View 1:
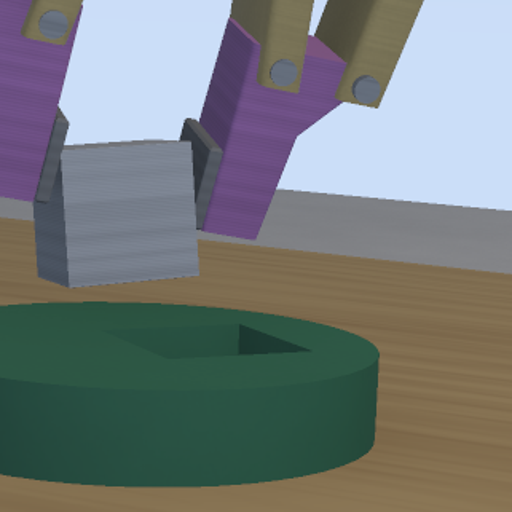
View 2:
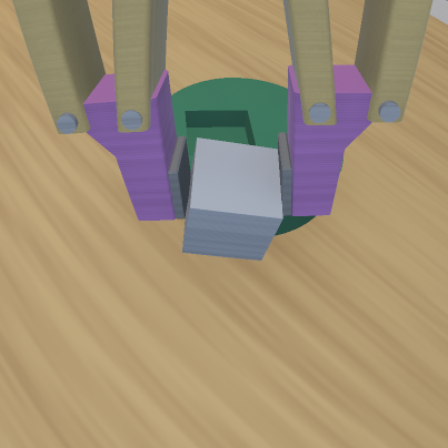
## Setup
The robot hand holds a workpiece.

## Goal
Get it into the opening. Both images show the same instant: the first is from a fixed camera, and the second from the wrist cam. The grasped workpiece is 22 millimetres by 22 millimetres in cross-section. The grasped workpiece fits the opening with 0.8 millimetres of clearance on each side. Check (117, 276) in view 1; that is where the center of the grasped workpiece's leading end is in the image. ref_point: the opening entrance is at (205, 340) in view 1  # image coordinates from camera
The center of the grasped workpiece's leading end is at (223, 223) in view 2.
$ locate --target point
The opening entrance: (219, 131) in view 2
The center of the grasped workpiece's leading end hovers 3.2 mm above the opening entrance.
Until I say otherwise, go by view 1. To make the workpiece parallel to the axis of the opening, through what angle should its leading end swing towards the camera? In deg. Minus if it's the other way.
-2.5

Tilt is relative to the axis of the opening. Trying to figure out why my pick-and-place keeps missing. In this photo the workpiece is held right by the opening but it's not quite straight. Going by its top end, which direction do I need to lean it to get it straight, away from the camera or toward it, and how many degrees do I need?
Toward the camera, 2.5°

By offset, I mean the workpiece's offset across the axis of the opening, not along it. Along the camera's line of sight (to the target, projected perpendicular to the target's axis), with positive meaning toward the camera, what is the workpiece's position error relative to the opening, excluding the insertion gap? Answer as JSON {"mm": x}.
{"mm": -39.9}

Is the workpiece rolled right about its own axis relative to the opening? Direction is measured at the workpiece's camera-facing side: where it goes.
No

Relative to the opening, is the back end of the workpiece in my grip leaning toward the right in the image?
No

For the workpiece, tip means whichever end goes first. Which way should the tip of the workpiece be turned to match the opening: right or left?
Left
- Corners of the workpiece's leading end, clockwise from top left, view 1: (37, 277), (160, 265), (199, 275), (69, 288)
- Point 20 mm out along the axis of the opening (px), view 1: (211, 207)
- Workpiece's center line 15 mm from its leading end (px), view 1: (111, 187)
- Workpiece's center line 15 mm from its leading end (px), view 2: (232, 193)
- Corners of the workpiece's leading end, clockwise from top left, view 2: (188, 187), (259, 196), (261, 260), (182, 252)
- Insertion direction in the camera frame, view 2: [-0.16, 0.66, 0.74]
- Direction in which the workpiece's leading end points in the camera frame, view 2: [-0.25, 0.59, 0.77]
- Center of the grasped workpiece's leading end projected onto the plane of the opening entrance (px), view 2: (222, 229)
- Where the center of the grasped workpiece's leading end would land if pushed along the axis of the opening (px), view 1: (116, 295)

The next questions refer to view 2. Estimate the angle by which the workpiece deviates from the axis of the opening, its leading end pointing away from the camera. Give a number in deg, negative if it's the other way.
3.8

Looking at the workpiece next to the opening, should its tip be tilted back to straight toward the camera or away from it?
Its tip should be tilted back toward the camera.
